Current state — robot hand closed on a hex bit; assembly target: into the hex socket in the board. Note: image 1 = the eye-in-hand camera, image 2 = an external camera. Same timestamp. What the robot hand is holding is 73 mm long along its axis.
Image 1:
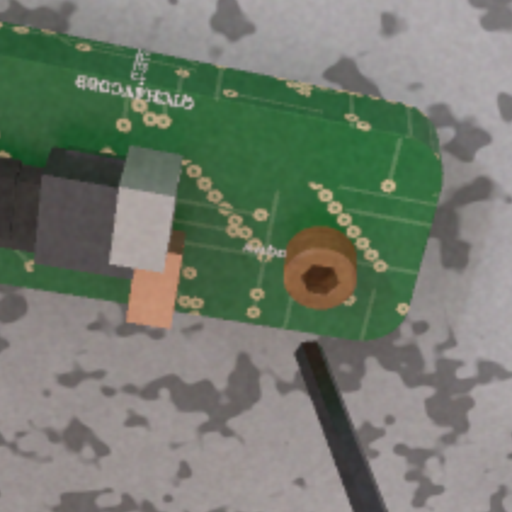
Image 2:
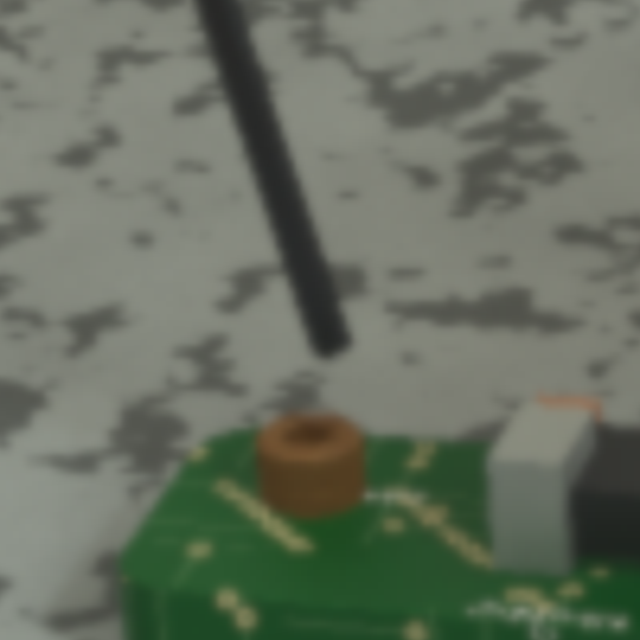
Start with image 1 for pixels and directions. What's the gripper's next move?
Tilt the hex bit's back end 15 degrees to the left and 3 degrees nearer to the camera, pivoting on its tip. Roll it 11 degrees clockwise, as seen from its back end. Shift the hex bit 1.2 mm to the right and 7.0 mm nearer to the camera. Then push it straight in.

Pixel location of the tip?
(308, 350)

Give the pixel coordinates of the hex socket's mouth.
(320, 281)

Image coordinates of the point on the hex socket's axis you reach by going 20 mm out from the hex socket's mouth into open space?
(318, 391)

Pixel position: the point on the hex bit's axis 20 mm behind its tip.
(355, 471)

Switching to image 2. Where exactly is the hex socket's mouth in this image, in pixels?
(309, 432)

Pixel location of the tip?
(333, 351)

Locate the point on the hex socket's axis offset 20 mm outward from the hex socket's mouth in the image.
(291, 185)

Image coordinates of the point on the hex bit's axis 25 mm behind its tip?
(231, 47)

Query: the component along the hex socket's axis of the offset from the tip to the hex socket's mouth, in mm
3.4 mm

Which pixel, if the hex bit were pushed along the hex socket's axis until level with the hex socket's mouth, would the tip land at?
(336, 391)

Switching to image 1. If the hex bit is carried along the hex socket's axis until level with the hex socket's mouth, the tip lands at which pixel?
(308, 332)

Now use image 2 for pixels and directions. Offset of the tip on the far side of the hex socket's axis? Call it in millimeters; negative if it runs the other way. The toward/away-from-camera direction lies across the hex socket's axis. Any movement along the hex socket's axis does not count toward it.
+6.7

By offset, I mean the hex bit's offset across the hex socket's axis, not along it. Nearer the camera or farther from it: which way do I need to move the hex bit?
Nearer the camera.
